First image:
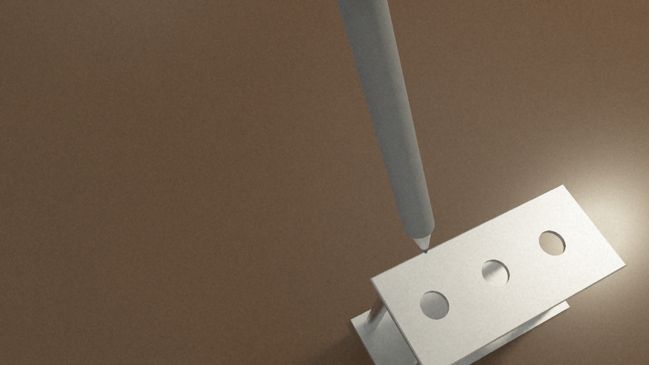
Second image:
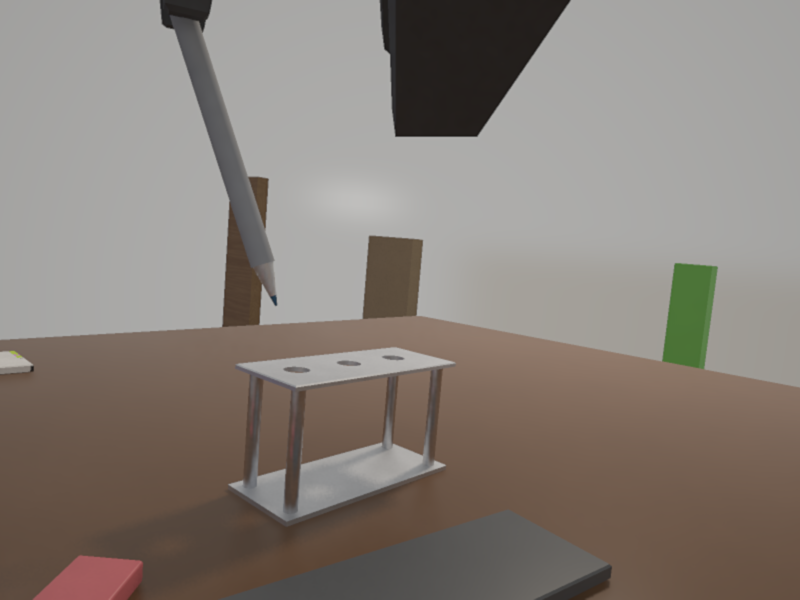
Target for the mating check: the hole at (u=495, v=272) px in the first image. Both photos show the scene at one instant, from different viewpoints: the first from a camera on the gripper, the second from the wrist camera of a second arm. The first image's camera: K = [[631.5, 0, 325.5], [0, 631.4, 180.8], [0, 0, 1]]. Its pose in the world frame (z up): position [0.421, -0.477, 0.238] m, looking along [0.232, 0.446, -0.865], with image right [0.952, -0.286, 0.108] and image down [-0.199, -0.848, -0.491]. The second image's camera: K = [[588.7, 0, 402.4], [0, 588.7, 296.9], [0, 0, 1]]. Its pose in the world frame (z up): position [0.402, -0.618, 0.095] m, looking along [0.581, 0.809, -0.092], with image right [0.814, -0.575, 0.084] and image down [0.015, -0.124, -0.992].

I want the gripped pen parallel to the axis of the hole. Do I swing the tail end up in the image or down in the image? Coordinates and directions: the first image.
Down

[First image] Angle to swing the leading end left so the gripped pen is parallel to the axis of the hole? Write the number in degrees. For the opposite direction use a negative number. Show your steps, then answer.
Leading end at [425, 252]
50 mm back along its center line: [399, 150]
If it were straight, that would be at [479, 166]
The difference has a component of 73.4 px left
At about 4.22 px/mm, that's 73.4 / 4.22 = 17.4 mm
Its tail end leans asin(17.4 / 50) = 20° that way, so its leading end points right
So: 20

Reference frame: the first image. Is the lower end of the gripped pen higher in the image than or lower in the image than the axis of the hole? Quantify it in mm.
Lower, 3.1 mm

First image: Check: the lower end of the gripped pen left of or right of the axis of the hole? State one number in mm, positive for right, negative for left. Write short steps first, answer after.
Leading end at [425, 252], hole at [495, 272]
Gap along the axis ≈ 21.4 mm
Pushed straight in, it lands at [409, 278]
Its miss has a component of 86.9 px left
Scale that way ≈ 2.96 px/mm
Offset = 86.9 / 2.96 = 29.4 mm
So: -29.4
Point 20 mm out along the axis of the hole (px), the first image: [517, 248]
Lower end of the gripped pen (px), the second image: [276, 305]
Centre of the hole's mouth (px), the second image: [348, 363]
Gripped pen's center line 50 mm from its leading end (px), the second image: [233, 171]
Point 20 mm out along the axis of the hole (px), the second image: [352, 312]
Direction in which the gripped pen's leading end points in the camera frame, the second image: [0.28, 0.95, 0.10]
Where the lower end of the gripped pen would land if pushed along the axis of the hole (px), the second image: [272, 363]

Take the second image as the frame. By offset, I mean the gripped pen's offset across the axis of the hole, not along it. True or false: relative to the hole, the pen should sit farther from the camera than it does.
True

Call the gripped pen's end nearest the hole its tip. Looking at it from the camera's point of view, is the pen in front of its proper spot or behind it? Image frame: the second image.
front
